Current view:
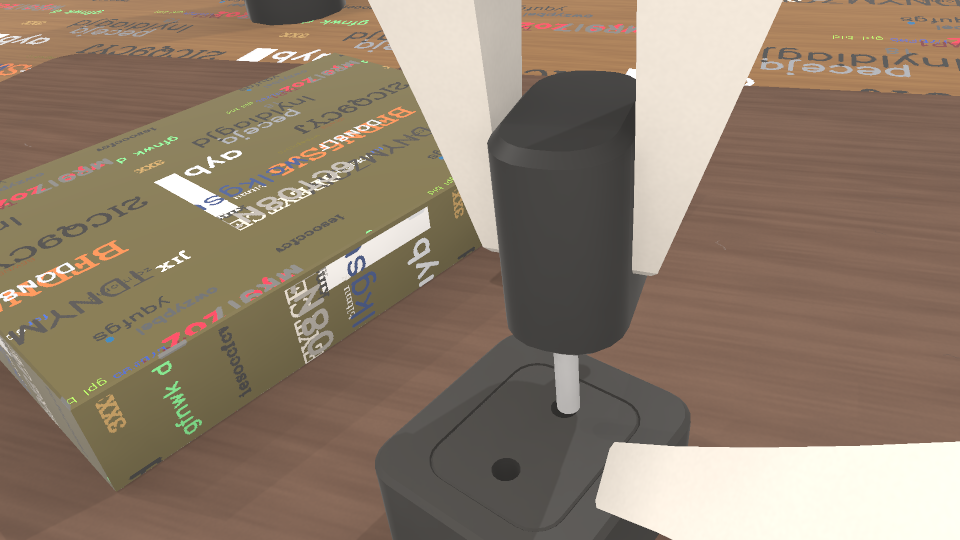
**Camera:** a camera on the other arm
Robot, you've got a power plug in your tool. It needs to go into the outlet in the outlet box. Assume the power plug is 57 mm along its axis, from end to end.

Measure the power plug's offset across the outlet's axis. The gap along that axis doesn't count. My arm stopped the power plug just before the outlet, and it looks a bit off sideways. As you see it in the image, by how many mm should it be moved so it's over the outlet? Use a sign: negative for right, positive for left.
+9.2 mm

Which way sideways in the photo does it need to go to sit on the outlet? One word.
left

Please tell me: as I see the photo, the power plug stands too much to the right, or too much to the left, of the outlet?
Too much to the right

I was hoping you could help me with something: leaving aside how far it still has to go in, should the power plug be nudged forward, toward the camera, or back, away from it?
forward

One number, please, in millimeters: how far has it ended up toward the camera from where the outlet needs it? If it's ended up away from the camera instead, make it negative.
-12.2 mm

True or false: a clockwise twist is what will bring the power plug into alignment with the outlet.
True
